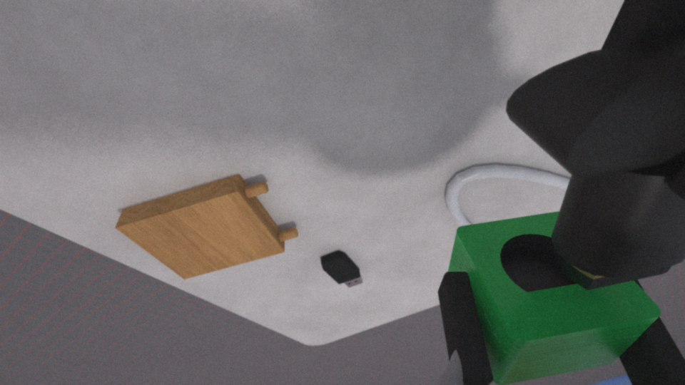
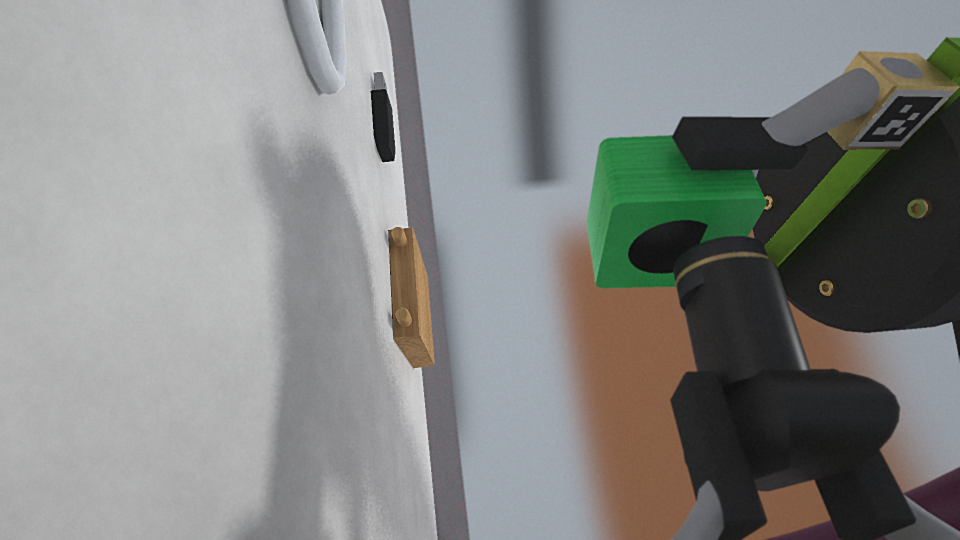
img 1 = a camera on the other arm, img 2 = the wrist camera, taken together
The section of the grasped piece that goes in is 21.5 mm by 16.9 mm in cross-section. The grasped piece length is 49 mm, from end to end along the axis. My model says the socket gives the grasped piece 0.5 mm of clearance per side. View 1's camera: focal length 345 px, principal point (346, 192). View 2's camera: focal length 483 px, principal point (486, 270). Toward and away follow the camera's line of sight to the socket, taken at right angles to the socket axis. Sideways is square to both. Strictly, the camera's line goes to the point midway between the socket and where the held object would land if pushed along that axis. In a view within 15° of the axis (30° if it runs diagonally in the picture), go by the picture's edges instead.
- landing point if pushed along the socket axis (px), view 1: (589, 285)
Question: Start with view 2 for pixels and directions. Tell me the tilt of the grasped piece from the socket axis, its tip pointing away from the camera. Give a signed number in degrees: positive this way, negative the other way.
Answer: -5
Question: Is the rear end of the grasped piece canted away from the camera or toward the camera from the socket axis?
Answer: away
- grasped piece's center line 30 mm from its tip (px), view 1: (661, 153)
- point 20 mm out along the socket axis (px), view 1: (573, 209)
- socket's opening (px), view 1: (545, 265)
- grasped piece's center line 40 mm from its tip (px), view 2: (764, 431)
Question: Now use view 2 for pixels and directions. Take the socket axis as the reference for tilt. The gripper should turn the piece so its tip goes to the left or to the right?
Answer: So the tip goes to the left.
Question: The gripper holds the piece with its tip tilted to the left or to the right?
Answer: The tip is tilted to the right.
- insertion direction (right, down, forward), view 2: [0.01, -0.81, 0.59]
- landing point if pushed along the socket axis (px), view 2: (709, 231)
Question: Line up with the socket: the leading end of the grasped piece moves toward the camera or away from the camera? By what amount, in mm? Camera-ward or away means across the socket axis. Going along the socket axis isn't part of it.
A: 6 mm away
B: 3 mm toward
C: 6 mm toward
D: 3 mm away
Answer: D
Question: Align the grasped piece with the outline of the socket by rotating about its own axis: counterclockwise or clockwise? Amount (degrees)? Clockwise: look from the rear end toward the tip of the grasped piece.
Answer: counterclockwise, 1°
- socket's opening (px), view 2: (671, 248)
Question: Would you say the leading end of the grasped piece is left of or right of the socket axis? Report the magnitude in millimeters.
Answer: right, 10 mm
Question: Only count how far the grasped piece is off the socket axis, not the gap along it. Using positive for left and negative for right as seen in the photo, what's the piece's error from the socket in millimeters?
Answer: -10 mm
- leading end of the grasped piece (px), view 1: (605, 261)
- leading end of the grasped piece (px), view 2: (719, 260)
